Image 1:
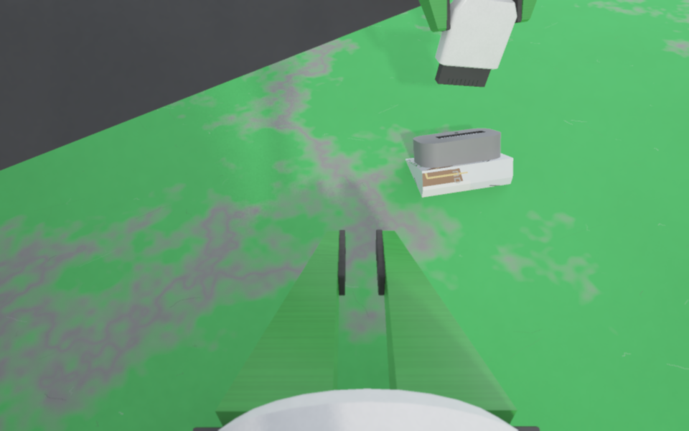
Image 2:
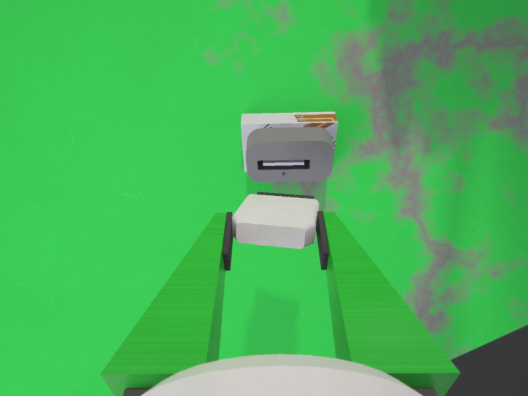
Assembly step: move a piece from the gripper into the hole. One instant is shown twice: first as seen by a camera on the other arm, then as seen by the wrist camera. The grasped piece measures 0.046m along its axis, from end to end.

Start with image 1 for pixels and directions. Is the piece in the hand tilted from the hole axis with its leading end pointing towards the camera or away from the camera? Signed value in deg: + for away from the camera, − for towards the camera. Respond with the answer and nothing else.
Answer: 18
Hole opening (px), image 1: (460, 134)
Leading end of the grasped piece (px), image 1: (459, 83)
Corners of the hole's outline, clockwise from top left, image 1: (434, 136), (481, 130), (486, 132), (438, 138)
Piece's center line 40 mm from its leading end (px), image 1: (483, 9)
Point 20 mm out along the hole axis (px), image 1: (459, 99)
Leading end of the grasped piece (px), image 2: (285, 199)
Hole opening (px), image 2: (283, 164)
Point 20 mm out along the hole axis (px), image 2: (284, 188)
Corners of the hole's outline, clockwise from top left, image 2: (257, 160), (310, 159), (309, 169), (257, 170)
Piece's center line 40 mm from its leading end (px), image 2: (272, 230)
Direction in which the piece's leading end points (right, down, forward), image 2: [0.19, -0.31, 0.93]
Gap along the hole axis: 28.9 mm
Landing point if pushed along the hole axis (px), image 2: (283, 164)
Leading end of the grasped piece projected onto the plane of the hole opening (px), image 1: (460, 134)
